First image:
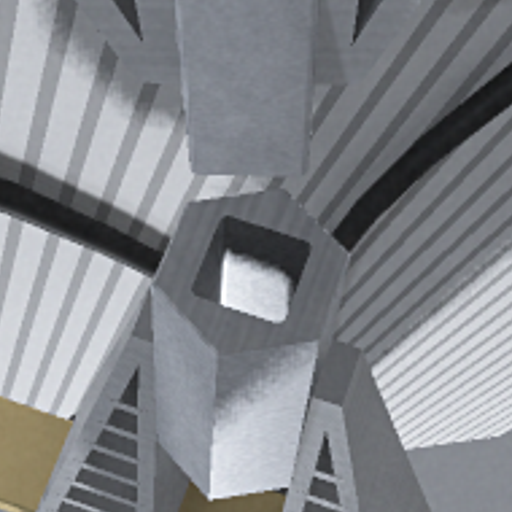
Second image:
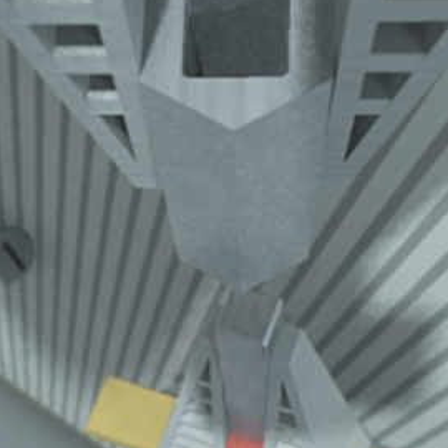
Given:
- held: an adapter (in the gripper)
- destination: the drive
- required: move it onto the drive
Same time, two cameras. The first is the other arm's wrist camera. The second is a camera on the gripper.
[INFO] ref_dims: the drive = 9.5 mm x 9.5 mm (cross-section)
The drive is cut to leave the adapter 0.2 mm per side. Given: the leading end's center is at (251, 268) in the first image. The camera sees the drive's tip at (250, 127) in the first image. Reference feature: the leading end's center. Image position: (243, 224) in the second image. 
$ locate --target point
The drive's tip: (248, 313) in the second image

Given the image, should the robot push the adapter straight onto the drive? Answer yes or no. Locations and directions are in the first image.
No. Tilt the adapter's back end 3° right and 6° to the far side, pivoting on its leading end. Roll it 18° clockwise, as seen from its back end. Then push it straight on.

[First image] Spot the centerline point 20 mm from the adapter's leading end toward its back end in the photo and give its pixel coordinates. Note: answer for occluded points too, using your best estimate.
(243, 353)

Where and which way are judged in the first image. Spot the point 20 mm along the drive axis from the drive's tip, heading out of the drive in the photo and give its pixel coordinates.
(251, 229)

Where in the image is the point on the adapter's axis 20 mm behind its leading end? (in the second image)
(240, 152)

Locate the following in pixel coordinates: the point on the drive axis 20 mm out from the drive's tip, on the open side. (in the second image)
(245, 256)

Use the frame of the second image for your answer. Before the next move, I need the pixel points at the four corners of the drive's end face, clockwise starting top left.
(234, 286), (279, 299), (263, 341), (218, 327)

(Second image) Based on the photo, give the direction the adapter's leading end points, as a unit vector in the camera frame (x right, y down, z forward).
[0.08, 0.25, 0.96]

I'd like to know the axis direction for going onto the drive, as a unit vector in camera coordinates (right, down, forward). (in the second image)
[0.09, 0.35, 0.93]

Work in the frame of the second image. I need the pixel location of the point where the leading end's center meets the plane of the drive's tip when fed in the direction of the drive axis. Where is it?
(248, 313)

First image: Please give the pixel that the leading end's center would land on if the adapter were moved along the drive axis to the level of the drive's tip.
(249, 127)

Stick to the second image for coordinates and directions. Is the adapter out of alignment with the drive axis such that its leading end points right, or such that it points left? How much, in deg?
0°
